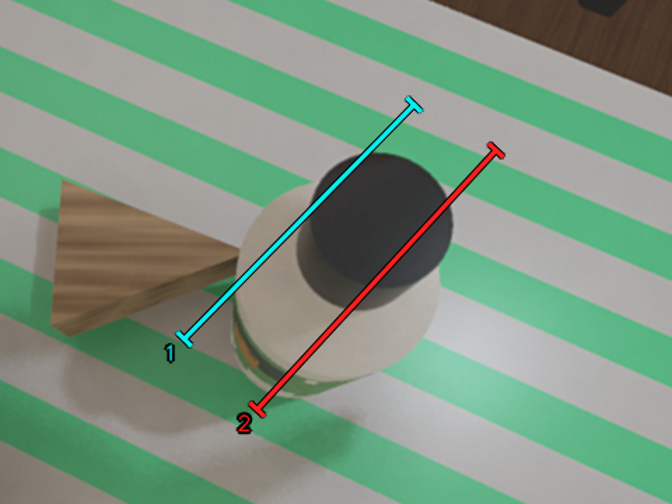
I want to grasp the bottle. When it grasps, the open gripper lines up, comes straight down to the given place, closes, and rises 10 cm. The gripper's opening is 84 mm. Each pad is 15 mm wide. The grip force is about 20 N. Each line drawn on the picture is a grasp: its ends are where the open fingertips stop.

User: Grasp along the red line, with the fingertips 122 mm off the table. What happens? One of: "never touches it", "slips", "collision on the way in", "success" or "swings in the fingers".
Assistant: success
